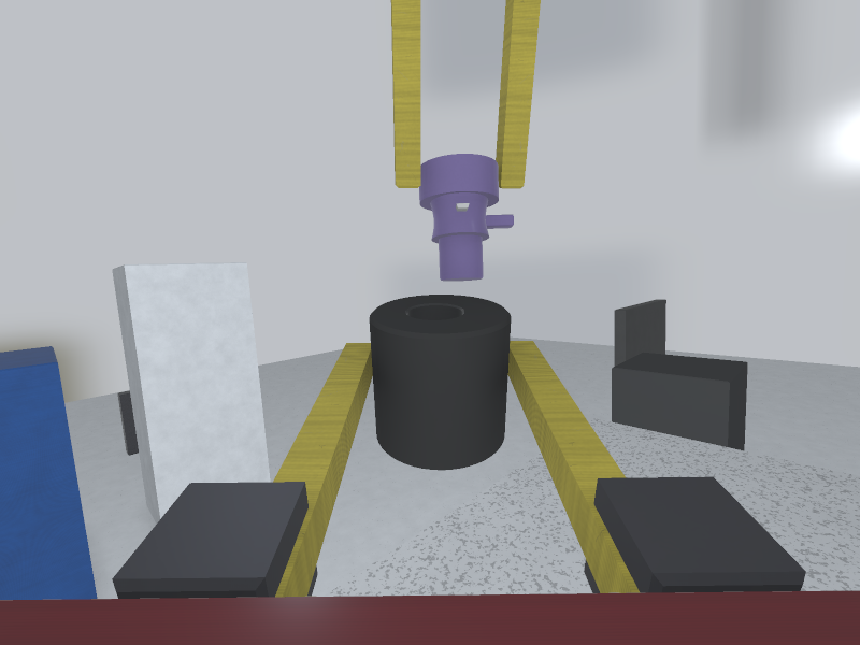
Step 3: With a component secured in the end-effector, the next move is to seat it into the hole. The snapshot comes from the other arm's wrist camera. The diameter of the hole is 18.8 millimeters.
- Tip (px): [461, 279]
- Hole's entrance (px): [435, 311]
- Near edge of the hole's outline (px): [434, 319]
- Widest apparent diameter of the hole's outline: 55 px
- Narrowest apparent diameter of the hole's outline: 16 px
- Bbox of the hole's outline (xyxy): [407, 303, 462, 319]
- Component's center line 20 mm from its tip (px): [459, 230]
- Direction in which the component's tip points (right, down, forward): [0.04, 1.00, 0.03]
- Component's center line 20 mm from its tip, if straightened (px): [462, 230]
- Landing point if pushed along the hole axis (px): [461, 288]
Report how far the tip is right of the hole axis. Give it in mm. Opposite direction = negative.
10
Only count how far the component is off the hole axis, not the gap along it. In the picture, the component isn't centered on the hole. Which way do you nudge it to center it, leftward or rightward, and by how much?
Leftward, 10 mm
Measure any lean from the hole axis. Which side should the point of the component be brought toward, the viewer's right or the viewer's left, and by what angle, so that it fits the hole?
The viewer's left, 2°
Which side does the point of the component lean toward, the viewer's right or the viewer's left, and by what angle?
The viewer's right, 2°
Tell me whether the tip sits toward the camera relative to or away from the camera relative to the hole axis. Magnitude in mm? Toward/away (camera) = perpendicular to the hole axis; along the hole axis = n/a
Away, 33 mm
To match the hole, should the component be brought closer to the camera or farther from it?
Closer
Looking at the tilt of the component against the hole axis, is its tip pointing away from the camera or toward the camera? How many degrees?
Toward, 16 deg
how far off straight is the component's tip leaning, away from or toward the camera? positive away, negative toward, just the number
-16°
